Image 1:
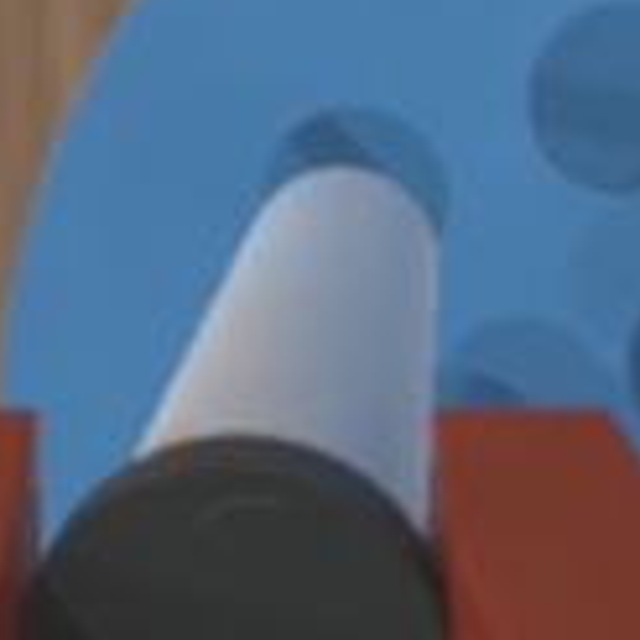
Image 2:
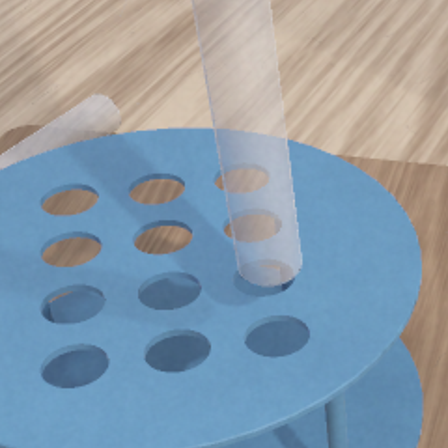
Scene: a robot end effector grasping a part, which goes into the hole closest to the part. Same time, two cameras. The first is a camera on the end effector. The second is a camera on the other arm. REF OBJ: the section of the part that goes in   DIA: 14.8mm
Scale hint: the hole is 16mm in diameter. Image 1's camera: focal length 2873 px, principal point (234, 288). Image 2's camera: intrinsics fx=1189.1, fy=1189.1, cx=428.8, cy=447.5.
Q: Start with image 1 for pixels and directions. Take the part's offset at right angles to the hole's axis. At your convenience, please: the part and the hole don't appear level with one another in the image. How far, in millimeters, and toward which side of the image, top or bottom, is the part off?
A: Toward the bottom, 1.2 mm
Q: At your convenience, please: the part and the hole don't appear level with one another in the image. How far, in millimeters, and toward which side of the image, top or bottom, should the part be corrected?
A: Toward the top, 1.2 mm
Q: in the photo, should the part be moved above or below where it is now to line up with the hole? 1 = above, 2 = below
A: 1
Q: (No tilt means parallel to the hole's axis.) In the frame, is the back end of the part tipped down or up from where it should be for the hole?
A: up
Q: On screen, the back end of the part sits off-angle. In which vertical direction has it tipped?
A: Up
